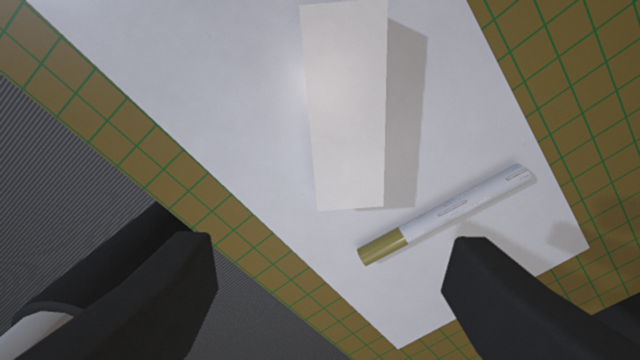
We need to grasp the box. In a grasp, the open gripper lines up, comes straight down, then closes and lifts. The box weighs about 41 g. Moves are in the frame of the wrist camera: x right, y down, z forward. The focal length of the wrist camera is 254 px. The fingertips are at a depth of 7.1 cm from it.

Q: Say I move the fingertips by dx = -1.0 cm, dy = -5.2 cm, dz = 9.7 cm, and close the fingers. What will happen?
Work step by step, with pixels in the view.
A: Open fingertips: (260, 135) and (358, 138)
Their height above the table: 1.8 cm
Way in: a finger hits the box at (372, 159).
Answer: A finger hits the box on the way in.
